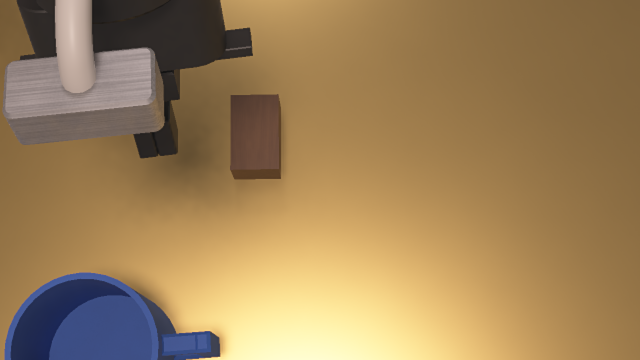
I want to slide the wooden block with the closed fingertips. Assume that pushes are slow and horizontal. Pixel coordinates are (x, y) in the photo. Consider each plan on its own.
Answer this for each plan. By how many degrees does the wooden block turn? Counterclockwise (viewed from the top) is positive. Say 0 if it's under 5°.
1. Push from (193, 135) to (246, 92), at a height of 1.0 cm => -30
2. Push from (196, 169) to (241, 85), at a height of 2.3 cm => -21
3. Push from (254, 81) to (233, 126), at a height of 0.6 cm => 22
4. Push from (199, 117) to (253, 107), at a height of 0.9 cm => -38
